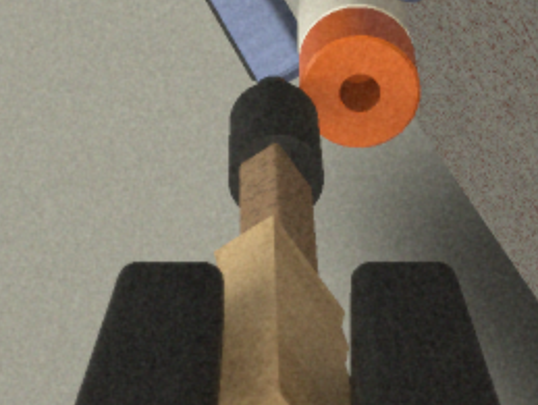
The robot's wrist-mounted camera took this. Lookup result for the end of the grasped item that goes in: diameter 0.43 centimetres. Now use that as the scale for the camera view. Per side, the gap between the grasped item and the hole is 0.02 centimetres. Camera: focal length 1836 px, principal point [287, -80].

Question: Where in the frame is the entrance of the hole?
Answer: [360, 93]
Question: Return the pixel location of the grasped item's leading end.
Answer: [272, 92]
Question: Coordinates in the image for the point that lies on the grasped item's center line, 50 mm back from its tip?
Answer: [280, 303]
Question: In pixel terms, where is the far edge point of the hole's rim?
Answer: [360, 112]
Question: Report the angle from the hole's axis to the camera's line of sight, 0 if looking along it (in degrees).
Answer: 23°
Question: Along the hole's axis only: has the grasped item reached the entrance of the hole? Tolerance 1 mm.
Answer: Yes
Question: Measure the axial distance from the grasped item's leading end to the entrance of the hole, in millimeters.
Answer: 0.6 mm
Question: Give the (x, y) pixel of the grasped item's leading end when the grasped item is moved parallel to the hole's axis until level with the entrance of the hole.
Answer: [272, 90]
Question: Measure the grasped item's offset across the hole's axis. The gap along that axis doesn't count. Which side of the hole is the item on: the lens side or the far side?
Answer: the lens side
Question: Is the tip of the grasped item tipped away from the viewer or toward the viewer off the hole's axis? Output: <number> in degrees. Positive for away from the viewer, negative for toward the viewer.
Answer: 1
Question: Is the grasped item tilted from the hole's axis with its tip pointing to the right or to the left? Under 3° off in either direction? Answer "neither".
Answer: neither
